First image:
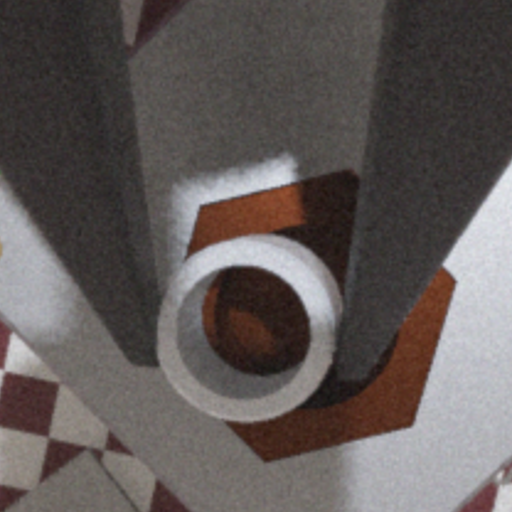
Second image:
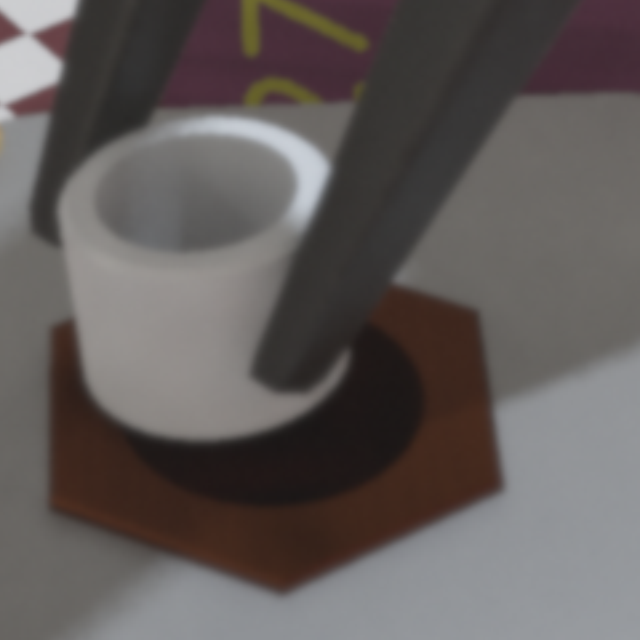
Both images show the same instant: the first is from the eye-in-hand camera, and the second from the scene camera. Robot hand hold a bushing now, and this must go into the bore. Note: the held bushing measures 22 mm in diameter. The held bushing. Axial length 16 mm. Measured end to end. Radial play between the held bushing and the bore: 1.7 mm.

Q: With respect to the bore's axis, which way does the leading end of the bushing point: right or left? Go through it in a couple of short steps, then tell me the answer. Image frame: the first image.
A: Leading end at [261, 316]
10 mm back along its center line: [250, 325]
If it were straight, that would be at [258, 325]
The difference has a component of 7.8 px left
At about 8.0 px/mm, that's 7.8 / 8.0 = 1.0 mm
Its rear end leans asin(1.0 / 10) = 6° that way, so its leading end points right
Answer: right
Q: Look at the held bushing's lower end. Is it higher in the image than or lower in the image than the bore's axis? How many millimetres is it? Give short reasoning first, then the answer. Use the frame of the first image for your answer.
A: Leading end at [261, 316], bore at [307, 317]
Gap along the axis ≈ 1.2 mm
Pushed straight in, it lands at [262, 315]
Its miss has a component of 2.7 px toward the top of the picture
Scale that way ≈ 7.32 px/mm
Offset = 2.7 / 7.32 = 0.4 mm
Answer: higher, 0.4 mm
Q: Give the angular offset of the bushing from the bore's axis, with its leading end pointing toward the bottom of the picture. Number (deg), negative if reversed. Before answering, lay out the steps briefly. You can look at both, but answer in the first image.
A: Leading end at [261, 316]
10 mm back along its center line: [250, 325]
If it were straight, that would be at [258, 325]
The difference has a component of 0.5 px toward the bottom of the picture
At about 7.93 px/mm, that's 0.5 / 7.93 = 0.1 mm
Its rear end leans asin(0.1 / 10) = 1° that way, so its leading end points toward the top of the picture
Answer: -1
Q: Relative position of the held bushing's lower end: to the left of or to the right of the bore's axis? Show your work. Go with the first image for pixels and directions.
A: Leading end at [261, 316], bore at [307, 317]
Gap along the axis ≈ 1.2 mm
Pushed straight in, it lands at [262, 315]
Its miss has a component of 45.6 px left
Scale that way ≈ 7.37 px/mm
Offset = 45.6 / 7.37 = 6.2 mm
Answer: left
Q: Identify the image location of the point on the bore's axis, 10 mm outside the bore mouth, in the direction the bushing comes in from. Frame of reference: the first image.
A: [307, 326]
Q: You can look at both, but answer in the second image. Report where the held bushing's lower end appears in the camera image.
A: [217, 353]
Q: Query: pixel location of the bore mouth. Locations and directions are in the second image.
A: [270, 398]
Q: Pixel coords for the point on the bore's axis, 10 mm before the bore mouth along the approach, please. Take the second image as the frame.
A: [269, 306]
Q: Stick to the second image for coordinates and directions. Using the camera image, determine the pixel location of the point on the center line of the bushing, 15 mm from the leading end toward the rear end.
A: [197, 205]
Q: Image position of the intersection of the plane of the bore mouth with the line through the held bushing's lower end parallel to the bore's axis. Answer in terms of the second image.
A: [217, 364]
